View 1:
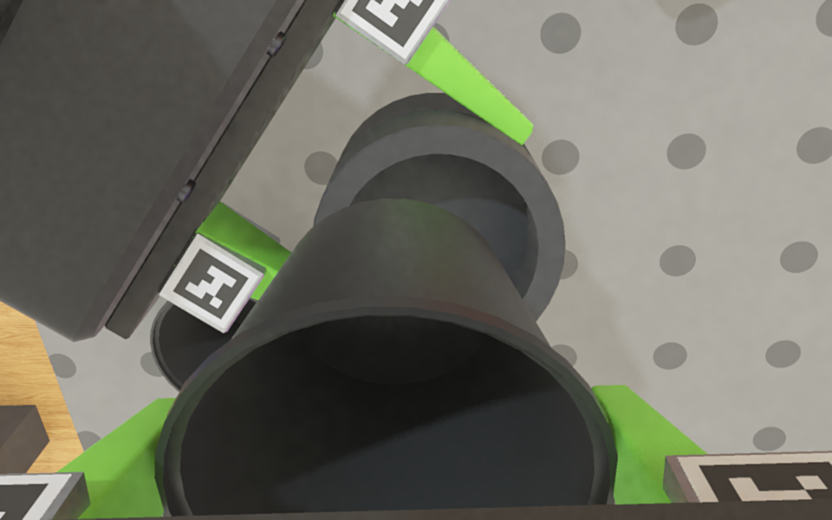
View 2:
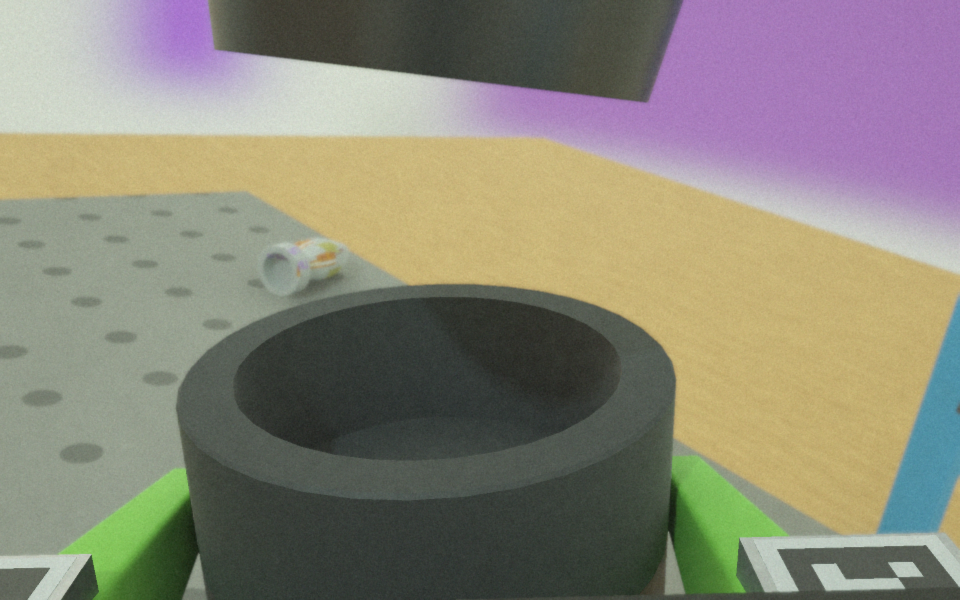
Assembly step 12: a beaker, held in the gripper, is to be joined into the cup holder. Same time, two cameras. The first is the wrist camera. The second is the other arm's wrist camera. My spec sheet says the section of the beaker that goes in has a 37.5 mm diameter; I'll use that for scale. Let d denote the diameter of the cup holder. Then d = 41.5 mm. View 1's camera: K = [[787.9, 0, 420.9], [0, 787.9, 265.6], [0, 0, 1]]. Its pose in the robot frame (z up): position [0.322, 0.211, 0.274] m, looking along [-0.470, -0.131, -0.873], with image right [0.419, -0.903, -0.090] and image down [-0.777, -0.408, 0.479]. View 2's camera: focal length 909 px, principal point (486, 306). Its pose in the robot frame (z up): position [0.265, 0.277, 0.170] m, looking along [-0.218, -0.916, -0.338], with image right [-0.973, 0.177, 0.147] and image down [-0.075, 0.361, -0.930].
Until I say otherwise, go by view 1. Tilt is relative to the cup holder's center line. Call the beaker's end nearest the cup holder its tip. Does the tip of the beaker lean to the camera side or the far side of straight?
It leans to the camera side, by 10.6°.
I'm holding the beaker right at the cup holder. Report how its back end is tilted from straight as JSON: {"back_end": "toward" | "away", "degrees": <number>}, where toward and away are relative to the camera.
{"back_end": "away", "degrees": 10.6}
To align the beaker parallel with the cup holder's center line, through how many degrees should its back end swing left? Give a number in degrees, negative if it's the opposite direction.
+1.1
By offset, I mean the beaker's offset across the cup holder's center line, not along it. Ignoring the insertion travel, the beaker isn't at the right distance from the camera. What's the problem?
It's too close to the camera.
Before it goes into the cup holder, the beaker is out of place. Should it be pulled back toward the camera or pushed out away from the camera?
Pushed out
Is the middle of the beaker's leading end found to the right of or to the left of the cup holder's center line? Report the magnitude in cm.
0.81 cm left
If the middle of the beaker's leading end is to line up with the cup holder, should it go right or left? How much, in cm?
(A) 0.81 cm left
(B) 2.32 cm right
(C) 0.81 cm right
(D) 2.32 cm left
C
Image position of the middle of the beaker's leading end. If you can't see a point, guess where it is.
(394, 298)
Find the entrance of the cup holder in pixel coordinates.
(438, 252)
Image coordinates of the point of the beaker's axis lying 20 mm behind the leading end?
(391, 373)
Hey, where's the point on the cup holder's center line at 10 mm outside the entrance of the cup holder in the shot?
(439, 269)
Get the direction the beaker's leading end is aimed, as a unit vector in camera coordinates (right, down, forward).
[-0.01, -0.51, 0.86]
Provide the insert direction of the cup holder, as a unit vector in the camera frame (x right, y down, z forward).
[0.00, -0.35, 0.94]
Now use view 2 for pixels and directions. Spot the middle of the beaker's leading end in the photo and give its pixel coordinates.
(435, 77)
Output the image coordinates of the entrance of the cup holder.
(429, 362)
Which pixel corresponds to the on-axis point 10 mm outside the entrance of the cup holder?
(424, 275)
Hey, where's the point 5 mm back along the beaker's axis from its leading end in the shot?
(441, 18)
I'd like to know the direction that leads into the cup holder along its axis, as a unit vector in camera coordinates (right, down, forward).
[0.02, 0.93, 0.36]
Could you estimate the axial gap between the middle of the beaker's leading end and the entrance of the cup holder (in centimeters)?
3.12
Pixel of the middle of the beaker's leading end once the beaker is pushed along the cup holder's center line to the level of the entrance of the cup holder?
(448, 395)
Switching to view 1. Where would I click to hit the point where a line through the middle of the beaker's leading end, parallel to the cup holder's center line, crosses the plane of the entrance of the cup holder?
(399, 240)
